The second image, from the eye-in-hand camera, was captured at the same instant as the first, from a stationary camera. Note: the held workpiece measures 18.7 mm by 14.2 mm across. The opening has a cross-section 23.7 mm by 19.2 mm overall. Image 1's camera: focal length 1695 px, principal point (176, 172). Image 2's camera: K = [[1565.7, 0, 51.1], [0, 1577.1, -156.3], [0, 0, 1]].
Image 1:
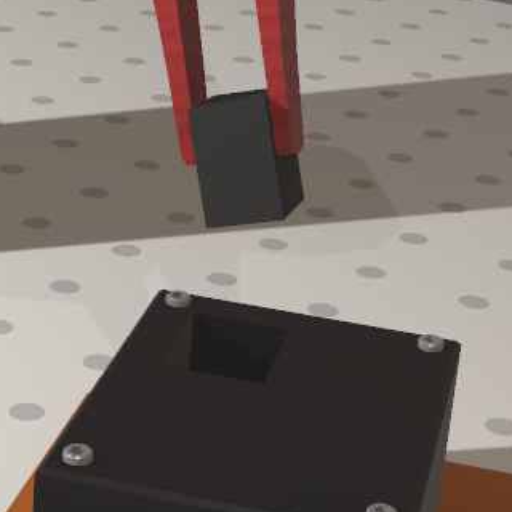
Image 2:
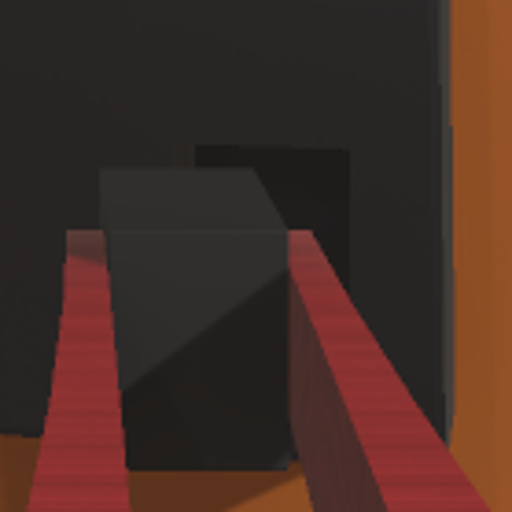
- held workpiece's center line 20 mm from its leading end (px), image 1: (239, 105)
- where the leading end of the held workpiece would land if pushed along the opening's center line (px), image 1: (243, 354)
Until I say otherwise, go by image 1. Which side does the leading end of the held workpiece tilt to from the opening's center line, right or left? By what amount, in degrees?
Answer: right, 14°
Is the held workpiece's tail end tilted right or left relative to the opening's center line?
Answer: left
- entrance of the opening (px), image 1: (227, 346)
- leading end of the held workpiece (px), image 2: (176, 271)
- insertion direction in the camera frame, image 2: [0.27, 0.14, 0.95]
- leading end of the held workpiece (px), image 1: (256, 213)
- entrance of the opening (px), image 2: (260, 258)
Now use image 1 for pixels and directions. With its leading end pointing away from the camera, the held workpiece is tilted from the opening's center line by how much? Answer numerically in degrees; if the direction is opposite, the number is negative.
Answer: -12
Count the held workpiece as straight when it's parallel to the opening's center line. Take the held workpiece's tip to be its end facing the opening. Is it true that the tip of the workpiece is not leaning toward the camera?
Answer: No
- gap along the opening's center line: 28.4 mm
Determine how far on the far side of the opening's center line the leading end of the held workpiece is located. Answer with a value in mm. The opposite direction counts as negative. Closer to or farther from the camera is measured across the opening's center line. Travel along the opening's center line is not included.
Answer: -2.4
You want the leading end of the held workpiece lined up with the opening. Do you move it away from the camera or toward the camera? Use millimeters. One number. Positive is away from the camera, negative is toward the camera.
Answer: 2.4
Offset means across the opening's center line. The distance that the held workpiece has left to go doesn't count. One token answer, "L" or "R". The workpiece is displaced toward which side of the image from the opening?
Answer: R
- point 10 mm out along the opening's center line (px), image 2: (245, 269)
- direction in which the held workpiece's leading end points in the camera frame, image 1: [0.16, 0.98, 0.14]
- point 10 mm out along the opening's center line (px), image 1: (231, 298)
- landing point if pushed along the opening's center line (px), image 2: (227, 239)
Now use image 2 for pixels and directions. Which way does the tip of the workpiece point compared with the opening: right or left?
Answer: Left
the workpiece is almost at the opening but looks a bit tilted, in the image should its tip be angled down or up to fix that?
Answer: its tip should be angled down.
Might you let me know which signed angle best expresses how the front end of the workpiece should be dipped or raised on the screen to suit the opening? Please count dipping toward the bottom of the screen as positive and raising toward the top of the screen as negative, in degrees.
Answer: +9°
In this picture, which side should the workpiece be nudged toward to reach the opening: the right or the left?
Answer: It should be nudged toward the right.
